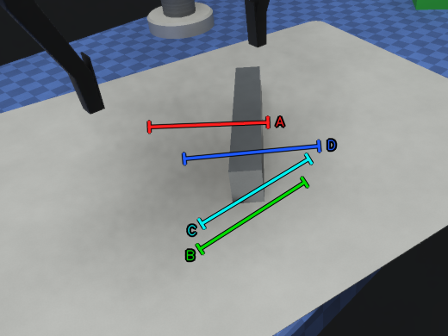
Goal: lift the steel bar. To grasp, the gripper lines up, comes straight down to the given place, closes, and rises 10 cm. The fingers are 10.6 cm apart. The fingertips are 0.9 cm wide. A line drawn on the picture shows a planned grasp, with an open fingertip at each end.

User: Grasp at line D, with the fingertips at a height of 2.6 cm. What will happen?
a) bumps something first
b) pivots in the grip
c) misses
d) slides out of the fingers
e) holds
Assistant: b
